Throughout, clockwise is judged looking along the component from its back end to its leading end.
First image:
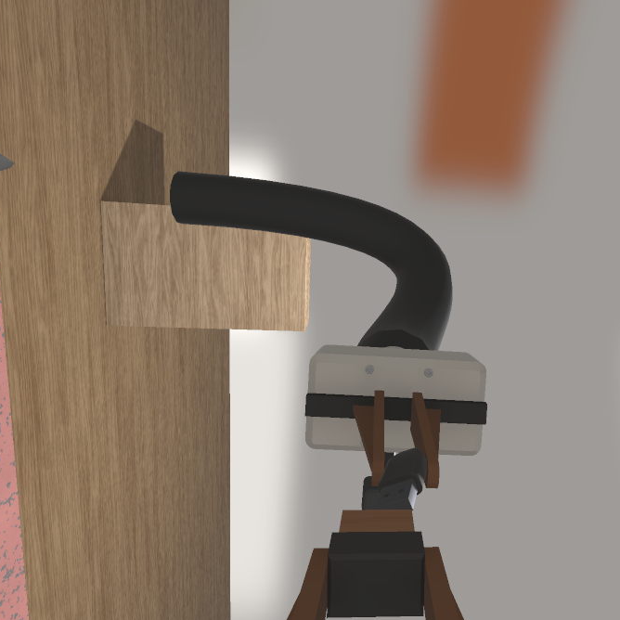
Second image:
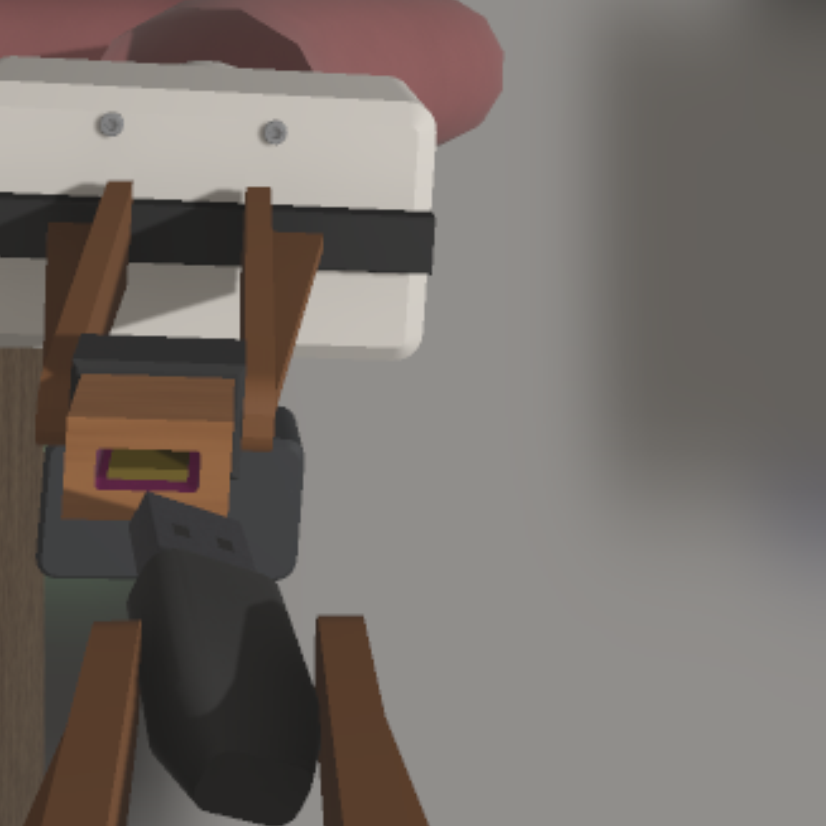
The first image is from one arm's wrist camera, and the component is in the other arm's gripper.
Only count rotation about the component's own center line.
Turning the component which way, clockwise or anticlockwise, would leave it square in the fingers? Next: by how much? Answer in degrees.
Anticlockwise, 27°
